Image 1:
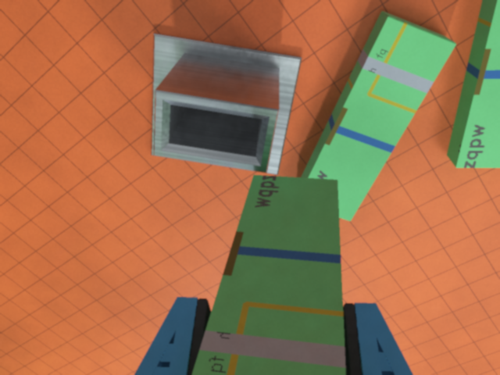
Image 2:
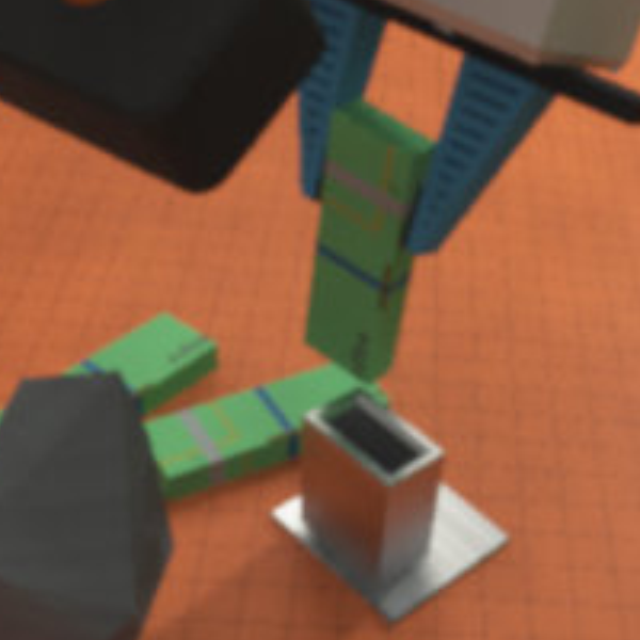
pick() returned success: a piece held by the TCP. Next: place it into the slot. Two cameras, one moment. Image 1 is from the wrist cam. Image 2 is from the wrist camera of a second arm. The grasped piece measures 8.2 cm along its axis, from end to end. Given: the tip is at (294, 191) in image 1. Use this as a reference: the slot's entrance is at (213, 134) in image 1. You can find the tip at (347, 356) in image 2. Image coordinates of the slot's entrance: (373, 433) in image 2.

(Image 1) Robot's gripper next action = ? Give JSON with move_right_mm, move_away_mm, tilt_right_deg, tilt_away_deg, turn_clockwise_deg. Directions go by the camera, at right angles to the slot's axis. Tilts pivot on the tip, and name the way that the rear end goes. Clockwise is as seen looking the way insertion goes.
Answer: {"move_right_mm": -27.5, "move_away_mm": -15.6, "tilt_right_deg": 5, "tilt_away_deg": 0, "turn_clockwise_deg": 9}

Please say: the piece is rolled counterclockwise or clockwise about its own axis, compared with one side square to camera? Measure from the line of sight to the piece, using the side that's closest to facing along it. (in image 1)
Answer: Counterclockwise

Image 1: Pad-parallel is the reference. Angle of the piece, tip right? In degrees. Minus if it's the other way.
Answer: +5

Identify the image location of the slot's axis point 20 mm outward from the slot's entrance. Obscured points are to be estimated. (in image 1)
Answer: (203, 164)

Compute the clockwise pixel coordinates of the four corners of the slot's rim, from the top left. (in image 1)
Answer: (169, 106), (261, 121), (255, 159), (167, 146)

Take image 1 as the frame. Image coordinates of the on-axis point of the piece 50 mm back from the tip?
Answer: (279, 307)

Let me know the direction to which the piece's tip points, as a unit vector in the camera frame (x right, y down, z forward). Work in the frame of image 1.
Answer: [0.16, -0.51, 0.85]

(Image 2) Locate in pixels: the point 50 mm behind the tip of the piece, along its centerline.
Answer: (369, 226)

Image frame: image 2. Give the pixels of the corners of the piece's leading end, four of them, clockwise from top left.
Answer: (302, 343), (326, 326), (392, 370), (369, 388)

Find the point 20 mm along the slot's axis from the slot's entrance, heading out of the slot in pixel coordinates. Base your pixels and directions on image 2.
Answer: (378, 381)

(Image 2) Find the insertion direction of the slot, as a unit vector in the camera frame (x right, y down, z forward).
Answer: [-0.14, 0.73, 0.67]

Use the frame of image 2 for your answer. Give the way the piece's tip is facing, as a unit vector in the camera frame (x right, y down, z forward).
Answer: [-0.21, 0.68, 0.70]

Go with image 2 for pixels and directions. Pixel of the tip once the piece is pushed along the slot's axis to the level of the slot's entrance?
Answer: (347, 364)

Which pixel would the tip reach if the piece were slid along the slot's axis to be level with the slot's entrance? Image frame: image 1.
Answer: (294, 186)

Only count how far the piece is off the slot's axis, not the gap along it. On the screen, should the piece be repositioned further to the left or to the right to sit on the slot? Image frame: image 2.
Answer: It should be repositioned further to the right.

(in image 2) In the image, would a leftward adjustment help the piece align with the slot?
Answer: No
